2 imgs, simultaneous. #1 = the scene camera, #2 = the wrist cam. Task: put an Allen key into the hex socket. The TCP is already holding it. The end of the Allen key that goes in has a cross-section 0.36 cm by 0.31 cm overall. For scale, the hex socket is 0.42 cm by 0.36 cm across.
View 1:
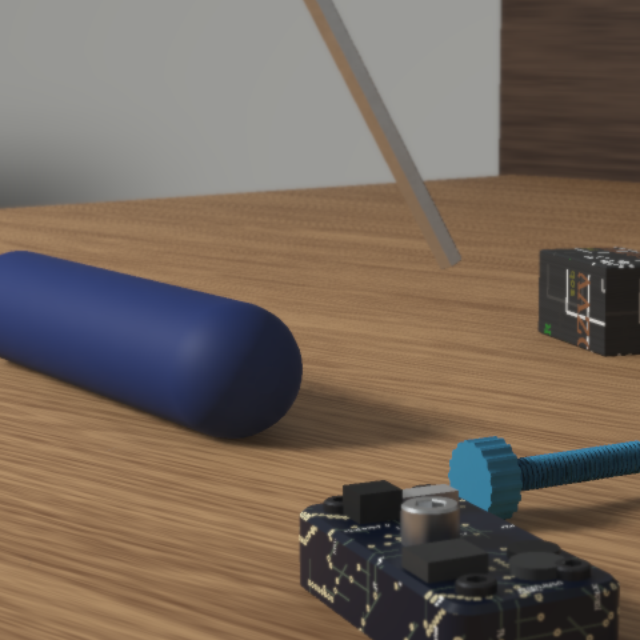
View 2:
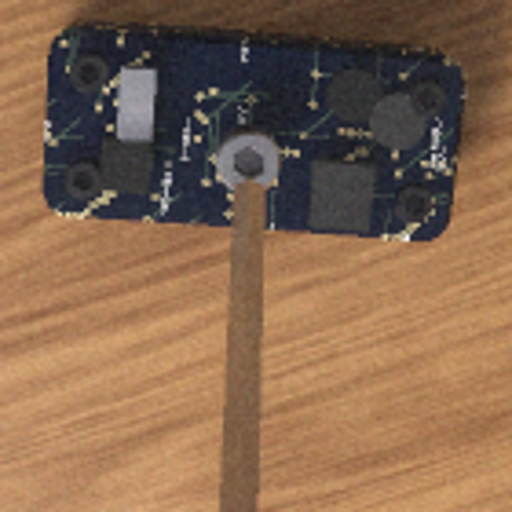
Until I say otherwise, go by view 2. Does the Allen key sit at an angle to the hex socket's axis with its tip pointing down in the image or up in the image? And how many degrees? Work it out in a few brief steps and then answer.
Tip at [249, 190]
30 mm back along its center line: [241, 423]
If it were straight, that would be at [265, 273]
The difference has a component of 165.3 px down in the image
At about 11.51 px/mm, that's 165.3 / 11.51 = 14.4 mm
Its rear end leans asin(14.4 / 30) = 29° that way, so its tip points up in the image
Final answer: 29° up
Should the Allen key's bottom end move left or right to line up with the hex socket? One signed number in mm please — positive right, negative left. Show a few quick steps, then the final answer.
Tip at [249, 190], hex socket at [248, 163]
Gap along the axis ≈ 32.7 mm
Pushed straight in, it lands at [238, 133]
Its miss has a component of 10.9 px left
Scale that way ≈ 8.08 px/mm
Offset = 10.9 / 8.08 = 1.3 mm
Final answer: 1.3
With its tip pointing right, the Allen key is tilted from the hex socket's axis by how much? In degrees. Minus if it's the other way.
3
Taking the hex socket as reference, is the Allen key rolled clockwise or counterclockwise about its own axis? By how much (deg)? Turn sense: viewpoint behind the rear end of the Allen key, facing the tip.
4° counterclockwise
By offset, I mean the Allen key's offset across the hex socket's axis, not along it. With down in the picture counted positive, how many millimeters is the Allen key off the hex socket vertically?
-3.8 mm
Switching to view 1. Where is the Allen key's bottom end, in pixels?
[451, 263]
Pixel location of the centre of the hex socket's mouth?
[430, 503]
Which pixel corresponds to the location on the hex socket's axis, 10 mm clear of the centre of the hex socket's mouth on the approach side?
[431, 431]
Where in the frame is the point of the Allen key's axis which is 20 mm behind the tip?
[386, 135]
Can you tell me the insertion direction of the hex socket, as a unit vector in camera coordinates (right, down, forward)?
[-0.02, 0.99, 0.12]
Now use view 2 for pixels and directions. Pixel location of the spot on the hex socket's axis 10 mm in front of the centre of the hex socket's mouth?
[252, 180]
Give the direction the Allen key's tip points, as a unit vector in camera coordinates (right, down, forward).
[0.05, -0.76, 0.65]
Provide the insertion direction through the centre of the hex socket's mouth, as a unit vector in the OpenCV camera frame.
[0.00, -0.36, 0.93]
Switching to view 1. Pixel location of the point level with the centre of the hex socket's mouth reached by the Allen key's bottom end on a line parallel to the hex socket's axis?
[449, 497]
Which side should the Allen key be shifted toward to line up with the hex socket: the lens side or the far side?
the lens side
